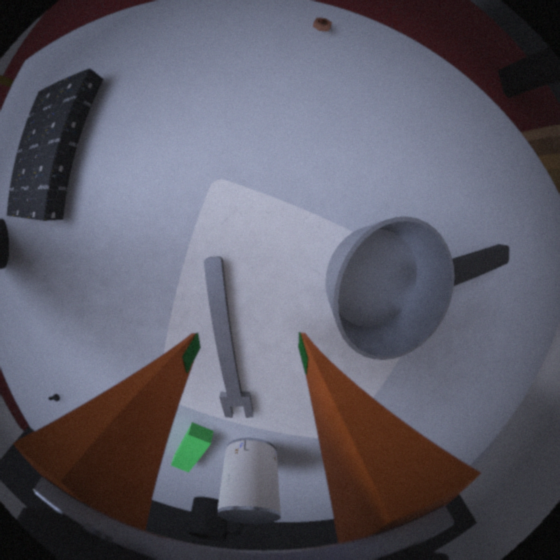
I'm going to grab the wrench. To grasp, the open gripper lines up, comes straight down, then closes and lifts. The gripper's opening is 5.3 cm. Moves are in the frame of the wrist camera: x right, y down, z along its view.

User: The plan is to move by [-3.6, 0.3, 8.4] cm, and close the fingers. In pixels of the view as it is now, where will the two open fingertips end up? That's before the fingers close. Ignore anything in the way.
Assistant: [195, 317] and [251, 317]

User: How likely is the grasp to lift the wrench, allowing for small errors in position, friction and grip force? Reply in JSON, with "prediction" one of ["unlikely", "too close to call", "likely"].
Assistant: {"prediction": "too close to call"}

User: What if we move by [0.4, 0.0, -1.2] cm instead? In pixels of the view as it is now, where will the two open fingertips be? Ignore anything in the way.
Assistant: [198, 347] and [308, 346]

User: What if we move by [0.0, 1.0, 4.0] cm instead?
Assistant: [219, 339] and [293, 338]

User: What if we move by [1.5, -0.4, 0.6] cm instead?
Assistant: [228, 331] and [324, 329]

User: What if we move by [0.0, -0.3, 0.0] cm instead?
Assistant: [199, 334] and [298, 334]
